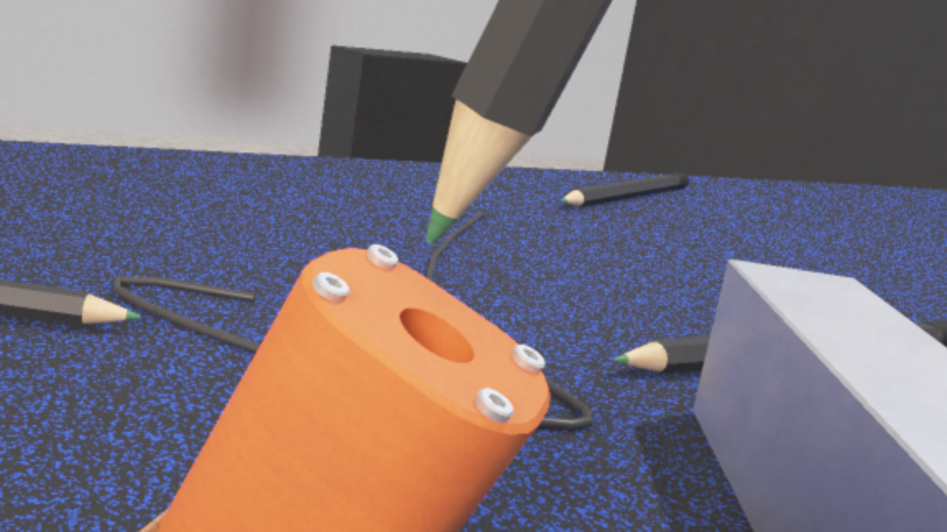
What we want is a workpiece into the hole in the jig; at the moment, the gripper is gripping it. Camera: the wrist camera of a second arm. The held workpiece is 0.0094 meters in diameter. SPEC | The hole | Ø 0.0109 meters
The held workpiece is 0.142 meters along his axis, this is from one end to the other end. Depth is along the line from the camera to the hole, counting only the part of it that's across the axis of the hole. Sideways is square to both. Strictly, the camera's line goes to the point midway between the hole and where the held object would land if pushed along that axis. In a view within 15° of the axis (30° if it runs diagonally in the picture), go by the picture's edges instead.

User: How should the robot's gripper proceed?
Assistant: Swing the workpiece's rear end 4.1 deg right, pivoting on its leading end. Shift the workpiece 0.62 cm right and 2.40 cm to the far side. Then slide it straight in.
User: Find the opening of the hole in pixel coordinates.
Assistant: (436, 334)
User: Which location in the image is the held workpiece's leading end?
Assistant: (430, 241)
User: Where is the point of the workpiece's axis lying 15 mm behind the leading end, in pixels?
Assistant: (499, 107)
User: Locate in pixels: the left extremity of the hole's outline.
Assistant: (400, 311)
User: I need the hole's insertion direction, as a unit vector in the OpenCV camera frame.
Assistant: [-0.43, 0.82, 0.39]
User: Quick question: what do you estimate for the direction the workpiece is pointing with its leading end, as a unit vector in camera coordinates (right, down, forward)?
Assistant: [-0.36, 0.85, 0.38]
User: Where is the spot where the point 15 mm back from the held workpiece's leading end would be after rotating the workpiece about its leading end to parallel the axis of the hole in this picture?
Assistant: (510, 112)
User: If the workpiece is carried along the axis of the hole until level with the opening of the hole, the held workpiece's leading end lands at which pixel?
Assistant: (343, 381)
